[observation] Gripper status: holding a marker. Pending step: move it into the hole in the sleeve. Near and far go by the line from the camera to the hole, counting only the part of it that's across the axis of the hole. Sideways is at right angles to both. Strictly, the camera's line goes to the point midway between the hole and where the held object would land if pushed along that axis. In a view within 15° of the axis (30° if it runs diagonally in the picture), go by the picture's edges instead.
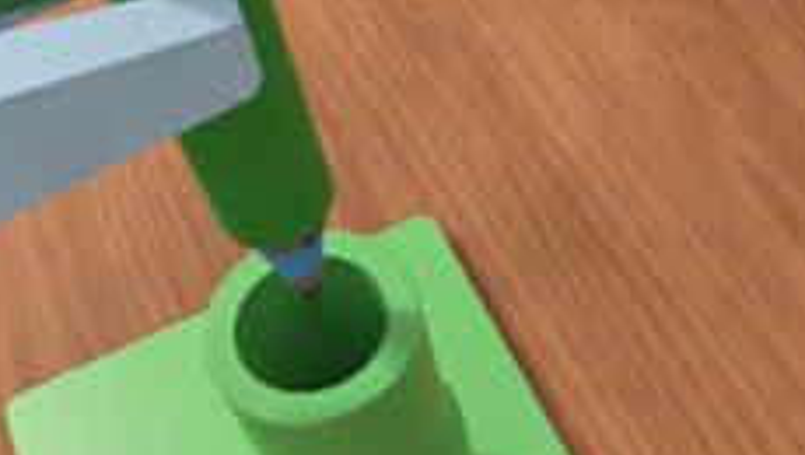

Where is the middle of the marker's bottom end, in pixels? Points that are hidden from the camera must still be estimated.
(315, 298)

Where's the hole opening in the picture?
(310, 322)

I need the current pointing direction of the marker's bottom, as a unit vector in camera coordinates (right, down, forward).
[0.13, 0.56, 0.82]

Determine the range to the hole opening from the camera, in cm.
17.1 cm

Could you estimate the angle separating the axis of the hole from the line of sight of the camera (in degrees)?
32°

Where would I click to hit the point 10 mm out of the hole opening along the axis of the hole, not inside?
(295, 285)

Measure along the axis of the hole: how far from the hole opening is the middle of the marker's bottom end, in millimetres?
1.2 mm

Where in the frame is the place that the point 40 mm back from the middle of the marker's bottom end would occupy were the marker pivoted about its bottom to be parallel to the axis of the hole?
(242, 119)

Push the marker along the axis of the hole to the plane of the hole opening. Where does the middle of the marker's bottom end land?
(316, 302)

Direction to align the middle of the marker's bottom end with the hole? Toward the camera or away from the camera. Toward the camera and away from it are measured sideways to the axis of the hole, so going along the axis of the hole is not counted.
toward

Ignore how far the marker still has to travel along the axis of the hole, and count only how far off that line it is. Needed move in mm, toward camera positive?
2.7 mm

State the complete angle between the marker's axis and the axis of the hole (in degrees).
0°
